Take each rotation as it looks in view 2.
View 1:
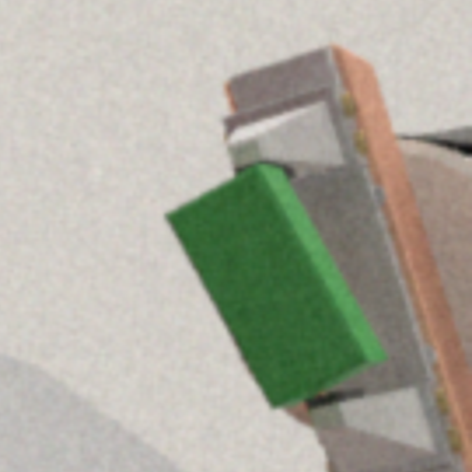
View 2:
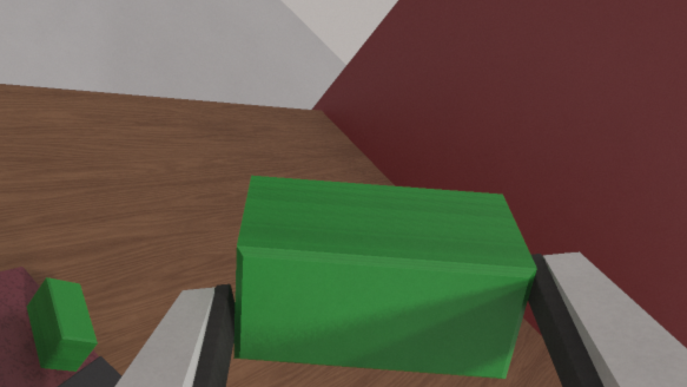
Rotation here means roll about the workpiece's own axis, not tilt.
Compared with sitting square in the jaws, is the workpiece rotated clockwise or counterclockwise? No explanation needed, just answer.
Clockwise
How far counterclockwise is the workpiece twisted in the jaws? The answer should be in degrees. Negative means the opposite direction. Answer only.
-12
